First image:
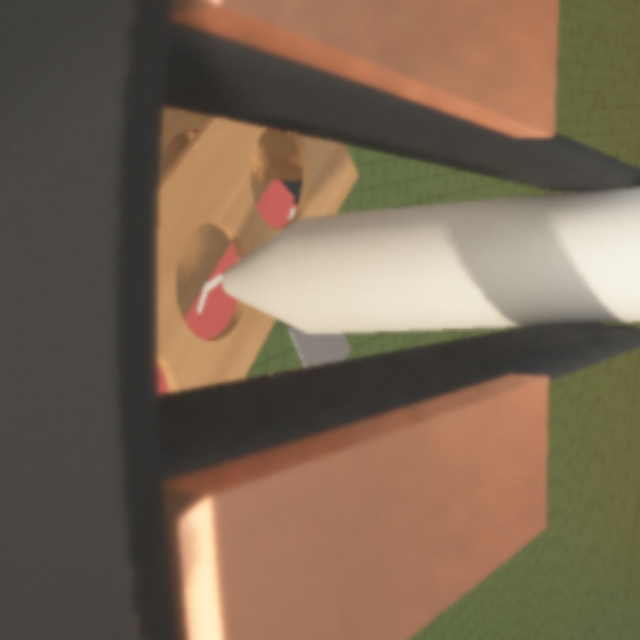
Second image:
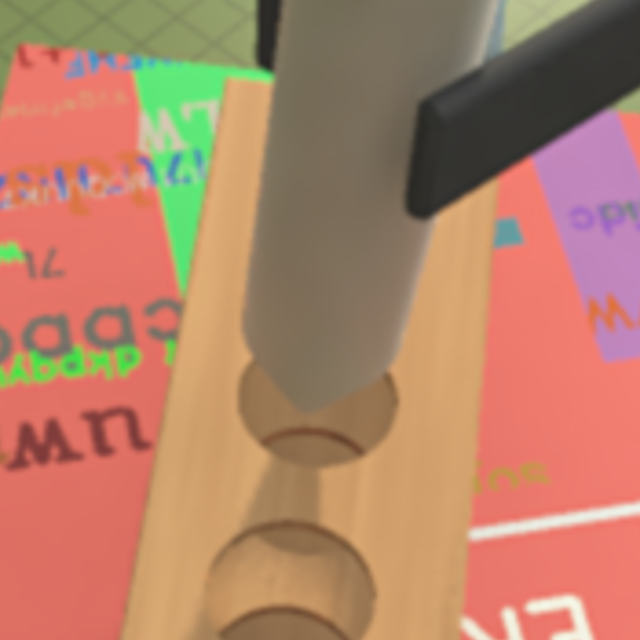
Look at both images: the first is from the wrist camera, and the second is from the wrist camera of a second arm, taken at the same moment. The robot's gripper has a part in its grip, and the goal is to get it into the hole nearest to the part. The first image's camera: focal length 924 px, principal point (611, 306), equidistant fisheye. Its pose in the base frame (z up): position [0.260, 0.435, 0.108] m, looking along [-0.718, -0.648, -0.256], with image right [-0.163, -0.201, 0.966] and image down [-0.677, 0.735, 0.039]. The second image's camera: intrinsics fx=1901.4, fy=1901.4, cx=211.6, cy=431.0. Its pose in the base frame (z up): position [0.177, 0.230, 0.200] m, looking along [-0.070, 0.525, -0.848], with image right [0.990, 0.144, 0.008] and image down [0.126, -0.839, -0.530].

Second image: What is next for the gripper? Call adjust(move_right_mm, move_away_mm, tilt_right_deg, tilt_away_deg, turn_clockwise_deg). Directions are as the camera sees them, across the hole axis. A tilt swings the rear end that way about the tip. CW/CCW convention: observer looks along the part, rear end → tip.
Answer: adjust(1.2, 1.2, -3, 3, 0)
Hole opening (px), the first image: (214, 281)
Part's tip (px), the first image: (230, 281)
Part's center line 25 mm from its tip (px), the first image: (360, 272)
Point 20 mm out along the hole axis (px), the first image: (314, 285)
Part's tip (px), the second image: (307, 396)
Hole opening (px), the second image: (317, 398)
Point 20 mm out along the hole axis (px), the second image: (327, 299)
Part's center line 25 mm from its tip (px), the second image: (331, 280)
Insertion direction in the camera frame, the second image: [-0.01, 0.53, 0.85]
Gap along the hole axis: 2 mm
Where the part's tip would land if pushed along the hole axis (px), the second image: (306, 406)
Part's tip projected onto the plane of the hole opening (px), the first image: (220, 281)
